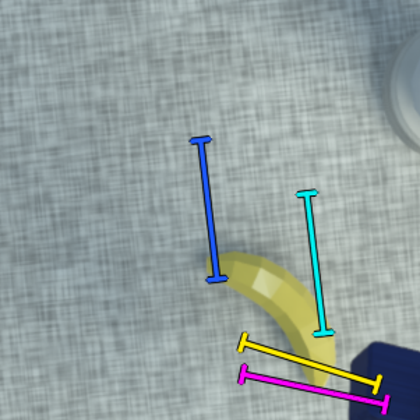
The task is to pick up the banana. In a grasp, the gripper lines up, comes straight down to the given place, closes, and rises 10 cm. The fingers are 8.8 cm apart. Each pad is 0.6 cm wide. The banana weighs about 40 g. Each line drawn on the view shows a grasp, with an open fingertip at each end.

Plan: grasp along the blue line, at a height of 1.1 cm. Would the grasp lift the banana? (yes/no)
no
